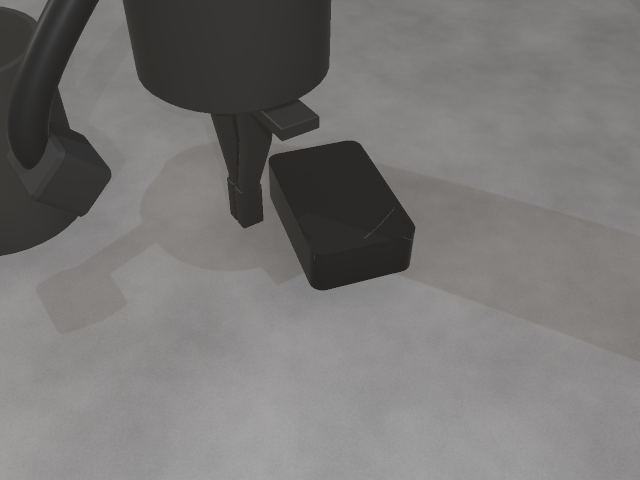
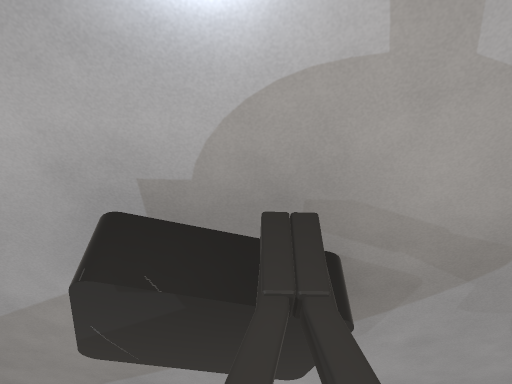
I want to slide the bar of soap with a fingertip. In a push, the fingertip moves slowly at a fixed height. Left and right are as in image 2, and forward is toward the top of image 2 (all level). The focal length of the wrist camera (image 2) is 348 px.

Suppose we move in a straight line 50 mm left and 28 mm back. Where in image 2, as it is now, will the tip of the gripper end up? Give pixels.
(131, 280)

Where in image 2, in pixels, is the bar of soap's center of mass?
(211, 306)

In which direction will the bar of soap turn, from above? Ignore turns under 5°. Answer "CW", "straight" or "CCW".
CCW

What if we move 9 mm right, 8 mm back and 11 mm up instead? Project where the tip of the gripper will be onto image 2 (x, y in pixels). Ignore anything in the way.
(322, 275)
